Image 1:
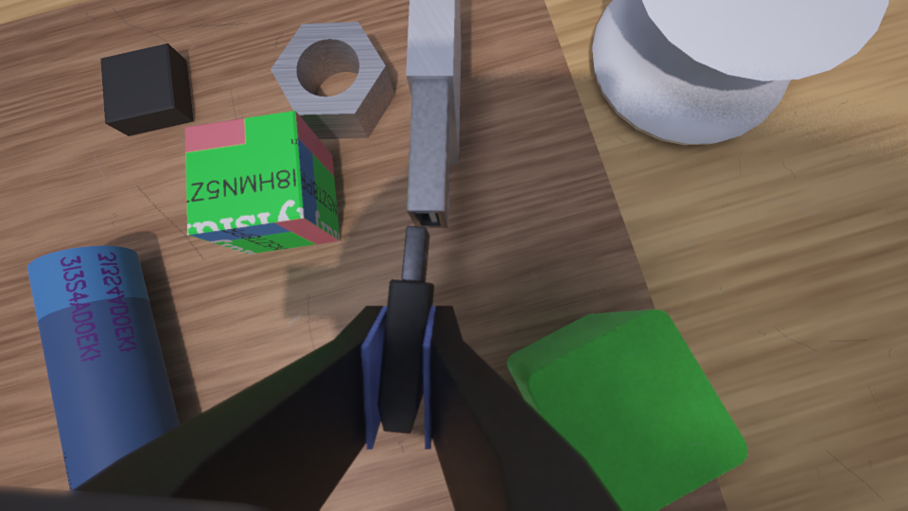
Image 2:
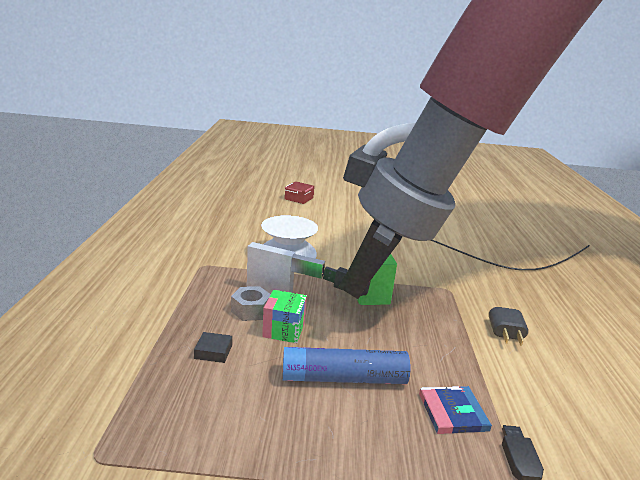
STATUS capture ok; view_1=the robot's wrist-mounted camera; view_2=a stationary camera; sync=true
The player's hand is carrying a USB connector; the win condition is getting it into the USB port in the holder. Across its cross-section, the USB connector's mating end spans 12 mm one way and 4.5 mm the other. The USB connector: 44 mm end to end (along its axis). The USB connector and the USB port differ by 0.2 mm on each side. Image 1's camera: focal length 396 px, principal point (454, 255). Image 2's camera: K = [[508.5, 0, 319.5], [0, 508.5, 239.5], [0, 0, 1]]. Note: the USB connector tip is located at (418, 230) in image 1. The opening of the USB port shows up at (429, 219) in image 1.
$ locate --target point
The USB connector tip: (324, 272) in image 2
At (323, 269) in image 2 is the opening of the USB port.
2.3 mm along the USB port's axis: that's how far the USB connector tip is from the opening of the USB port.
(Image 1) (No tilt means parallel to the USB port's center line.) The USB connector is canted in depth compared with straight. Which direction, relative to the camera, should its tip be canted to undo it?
Away from the camera

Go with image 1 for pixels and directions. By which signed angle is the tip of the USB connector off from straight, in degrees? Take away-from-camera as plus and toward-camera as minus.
-5°

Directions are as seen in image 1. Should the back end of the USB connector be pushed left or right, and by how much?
Right, 3°
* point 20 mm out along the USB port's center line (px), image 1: (426, 306)
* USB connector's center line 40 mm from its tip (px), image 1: (402, 405)
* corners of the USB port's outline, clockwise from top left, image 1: (414, 212), (437, 212), (441, 226), (421, 226)
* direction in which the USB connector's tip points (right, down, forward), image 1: [0.09, -0.99, 0.09]
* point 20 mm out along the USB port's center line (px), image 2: (343, 274)
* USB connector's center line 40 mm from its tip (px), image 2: (364, 286)
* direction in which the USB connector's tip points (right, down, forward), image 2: [-0.91, -0.31, 0.29]
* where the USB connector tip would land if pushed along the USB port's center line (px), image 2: (322, 272)
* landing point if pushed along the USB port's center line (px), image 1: (419, 221)
